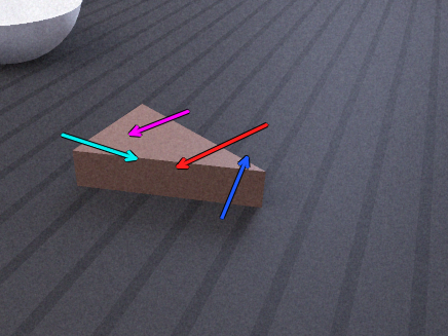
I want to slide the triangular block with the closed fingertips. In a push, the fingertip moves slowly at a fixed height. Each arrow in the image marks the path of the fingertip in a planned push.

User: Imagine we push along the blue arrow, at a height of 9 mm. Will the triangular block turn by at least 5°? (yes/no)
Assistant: yes
